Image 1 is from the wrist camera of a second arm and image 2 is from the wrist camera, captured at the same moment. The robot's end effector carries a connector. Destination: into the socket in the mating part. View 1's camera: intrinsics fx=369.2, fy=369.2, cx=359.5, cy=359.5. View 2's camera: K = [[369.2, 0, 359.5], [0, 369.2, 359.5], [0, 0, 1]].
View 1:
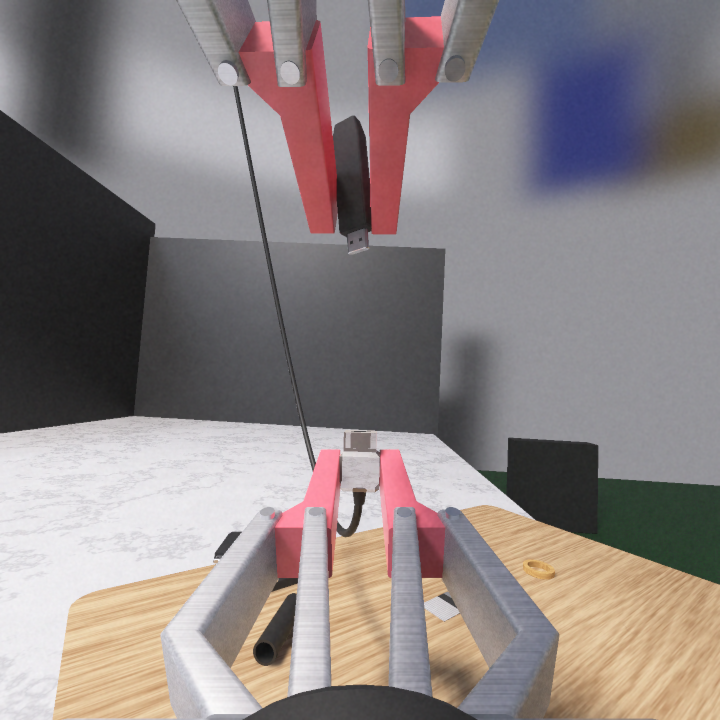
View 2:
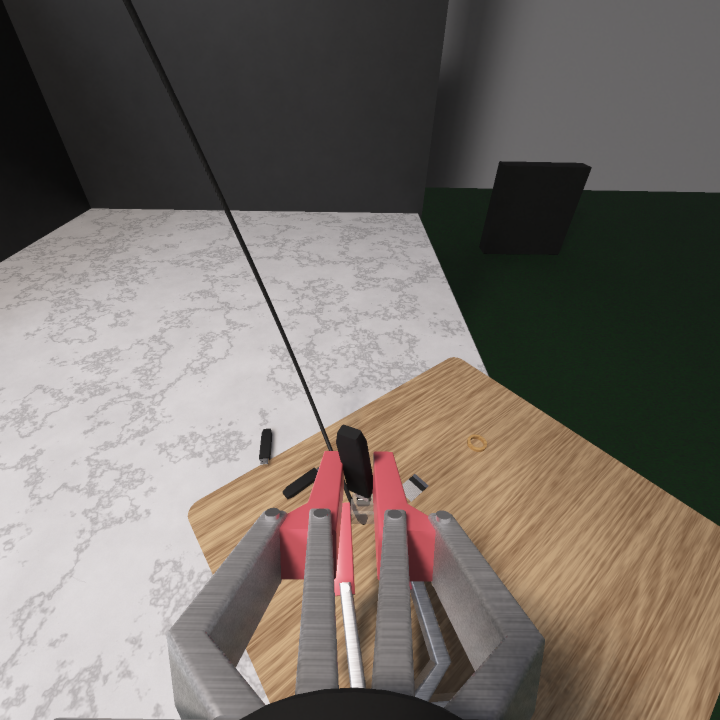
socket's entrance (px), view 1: x=360, y=431
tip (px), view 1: x=358, y=251
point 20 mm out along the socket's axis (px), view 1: x=361, y=385
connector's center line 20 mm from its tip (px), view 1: x=353, y=195
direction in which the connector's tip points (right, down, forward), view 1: [0.09, 0.99, -0.08]
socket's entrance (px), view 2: x=363, y=498
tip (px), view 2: x=363, y=497
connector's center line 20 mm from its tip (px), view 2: x=357, y=472
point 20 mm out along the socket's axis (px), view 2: x=363, y=481
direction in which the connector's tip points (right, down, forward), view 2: [0.12, 0.77, 0.63]
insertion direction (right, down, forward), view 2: [0.01, 0.77, 0.64]
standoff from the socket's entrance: 66.4 mm
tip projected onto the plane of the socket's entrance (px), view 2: x=363, y=558
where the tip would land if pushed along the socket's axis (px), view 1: x=354, y=445

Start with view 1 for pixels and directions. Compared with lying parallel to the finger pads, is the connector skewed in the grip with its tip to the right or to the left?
right

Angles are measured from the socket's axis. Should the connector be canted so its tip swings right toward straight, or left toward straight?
Left

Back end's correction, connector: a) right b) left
a

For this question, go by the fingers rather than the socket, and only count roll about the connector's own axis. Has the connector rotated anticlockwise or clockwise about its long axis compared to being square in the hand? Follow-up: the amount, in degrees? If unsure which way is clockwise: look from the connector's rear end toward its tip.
clockwise, 27°

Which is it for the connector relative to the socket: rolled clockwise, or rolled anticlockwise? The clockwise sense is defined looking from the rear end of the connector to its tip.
clockwise

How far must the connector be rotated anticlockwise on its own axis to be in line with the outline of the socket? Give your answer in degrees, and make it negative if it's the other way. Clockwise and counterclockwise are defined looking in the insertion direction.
27

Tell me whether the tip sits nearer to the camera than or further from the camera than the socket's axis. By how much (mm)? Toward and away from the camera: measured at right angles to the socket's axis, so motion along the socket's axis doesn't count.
nearer, 37.3 mm

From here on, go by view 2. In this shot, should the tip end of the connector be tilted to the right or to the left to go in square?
It should be tilted to the left.
